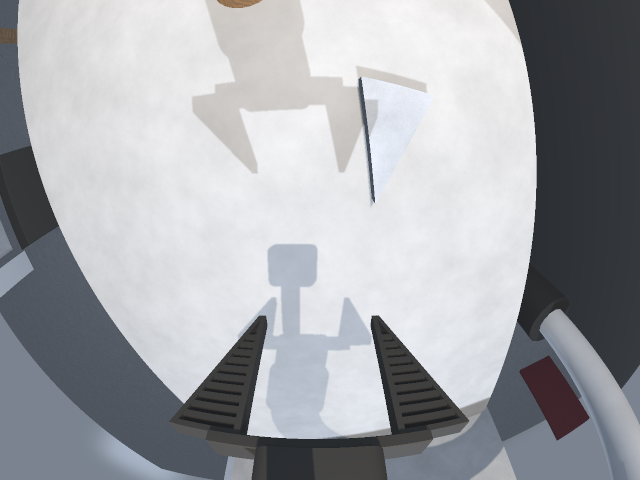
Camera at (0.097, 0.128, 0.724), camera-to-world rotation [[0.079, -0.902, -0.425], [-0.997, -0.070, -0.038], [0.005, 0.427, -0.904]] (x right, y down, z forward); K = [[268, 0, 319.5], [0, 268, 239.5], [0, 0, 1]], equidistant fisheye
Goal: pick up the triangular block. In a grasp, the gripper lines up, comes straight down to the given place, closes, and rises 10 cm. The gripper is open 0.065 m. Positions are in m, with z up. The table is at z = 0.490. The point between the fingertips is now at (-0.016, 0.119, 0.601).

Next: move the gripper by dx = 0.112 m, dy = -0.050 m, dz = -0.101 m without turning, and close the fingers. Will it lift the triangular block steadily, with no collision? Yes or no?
Yes

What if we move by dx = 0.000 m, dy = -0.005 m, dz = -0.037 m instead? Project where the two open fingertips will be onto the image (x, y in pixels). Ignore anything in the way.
(281, 287) and (370, 287)

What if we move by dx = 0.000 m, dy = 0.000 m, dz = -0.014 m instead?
(270, 307) and (367, 306)
